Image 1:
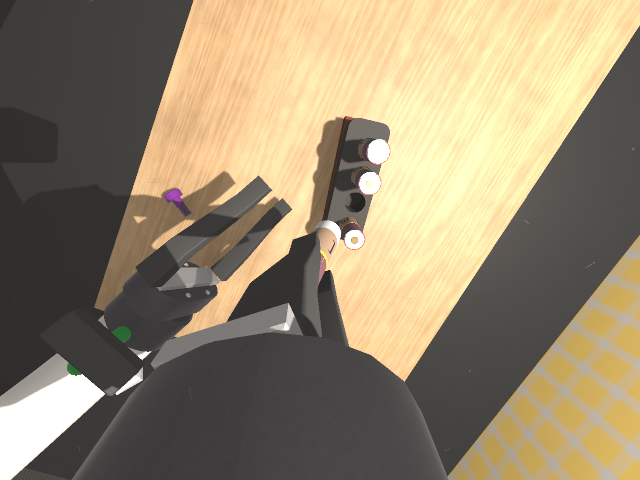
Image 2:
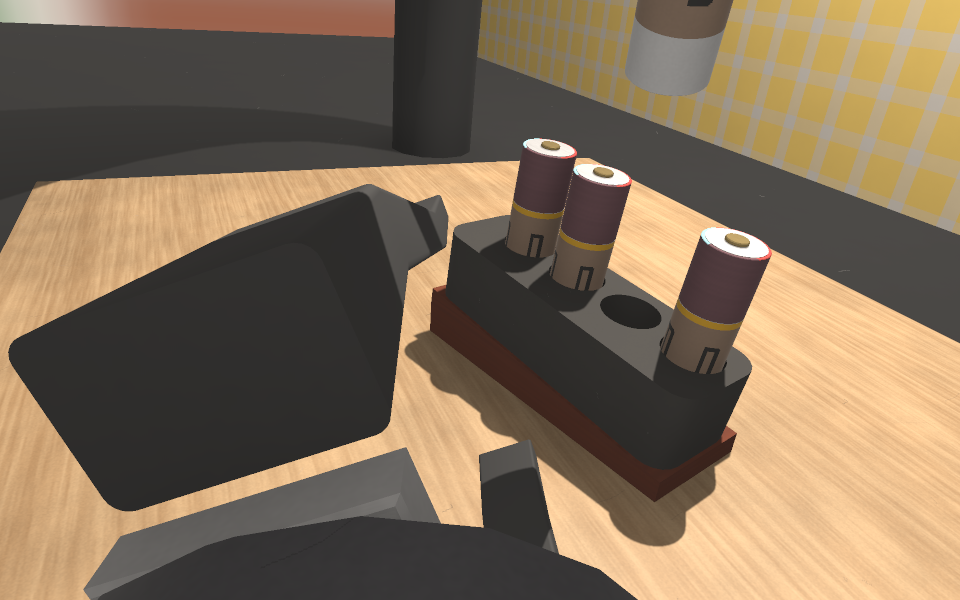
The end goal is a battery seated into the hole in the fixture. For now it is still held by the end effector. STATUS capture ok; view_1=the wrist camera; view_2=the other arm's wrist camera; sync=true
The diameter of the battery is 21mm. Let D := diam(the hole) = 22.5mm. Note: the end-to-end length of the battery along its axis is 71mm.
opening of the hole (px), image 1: (355, 202)
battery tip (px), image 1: (327, 232)
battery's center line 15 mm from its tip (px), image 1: (323, 240)
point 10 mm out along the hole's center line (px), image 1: (356, 204)
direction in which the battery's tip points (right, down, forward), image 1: [0.26, -0.42, 0.87]
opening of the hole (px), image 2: (630, 311)
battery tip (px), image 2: (666, 75)
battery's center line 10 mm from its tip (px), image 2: (675, 36)
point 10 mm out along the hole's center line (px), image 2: (638, 287)
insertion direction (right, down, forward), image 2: [-0.14, 0.84, 0.53]
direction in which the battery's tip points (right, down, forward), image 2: [-0.01, 0.67, 0.74]
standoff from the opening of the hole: 87.3 mm
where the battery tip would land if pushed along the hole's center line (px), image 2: (587, 351)
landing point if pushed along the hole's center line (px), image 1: (322, 205)
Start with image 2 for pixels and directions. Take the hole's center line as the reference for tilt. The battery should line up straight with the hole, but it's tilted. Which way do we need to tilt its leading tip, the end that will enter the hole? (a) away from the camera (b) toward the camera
b
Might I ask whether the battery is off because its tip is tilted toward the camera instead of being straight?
No
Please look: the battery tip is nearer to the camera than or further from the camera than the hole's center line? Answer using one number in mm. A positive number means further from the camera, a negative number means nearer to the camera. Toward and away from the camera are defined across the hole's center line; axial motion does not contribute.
-33.4
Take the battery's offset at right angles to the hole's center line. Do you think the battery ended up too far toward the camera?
Yes
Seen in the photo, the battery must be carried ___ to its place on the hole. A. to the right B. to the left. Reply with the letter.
A
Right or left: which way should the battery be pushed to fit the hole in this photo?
It should be pushed to the right.
